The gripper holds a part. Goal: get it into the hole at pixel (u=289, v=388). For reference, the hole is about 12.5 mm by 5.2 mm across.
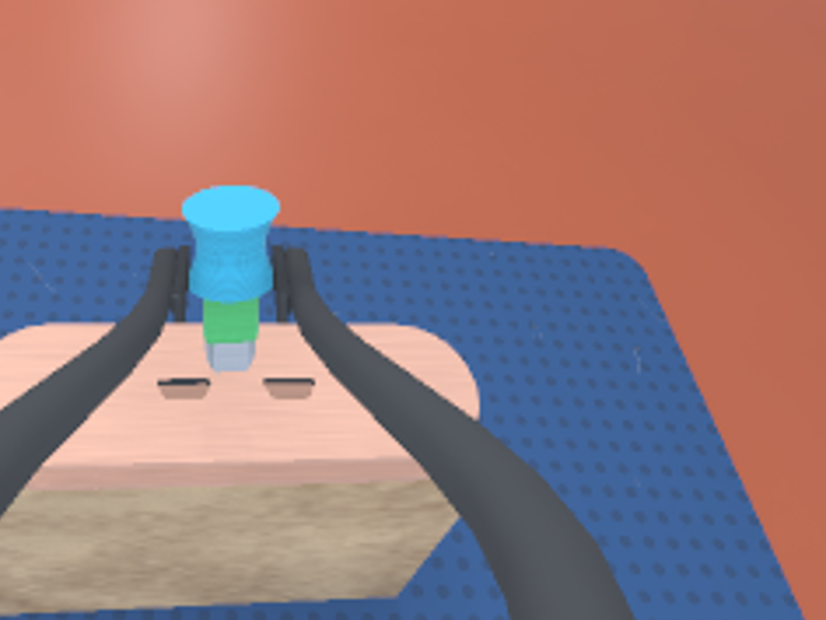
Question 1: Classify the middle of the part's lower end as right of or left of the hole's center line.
Left

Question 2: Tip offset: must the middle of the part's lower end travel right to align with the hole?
Yes

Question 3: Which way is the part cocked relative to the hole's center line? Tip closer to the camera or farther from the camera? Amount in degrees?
Closer, 2.8°

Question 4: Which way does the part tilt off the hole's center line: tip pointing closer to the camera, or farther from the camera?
Closer

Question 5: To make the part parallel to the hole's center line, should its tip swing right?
No

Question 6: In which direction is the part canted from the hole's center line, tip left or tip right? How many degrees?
Right, 7.9°
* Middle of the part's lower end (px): (230, 364)
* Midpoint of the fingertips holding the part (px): (231, 256)
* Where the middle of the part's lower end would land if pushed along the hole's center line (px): (227, 378)
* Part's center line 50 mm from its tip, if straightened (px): (262, 225)
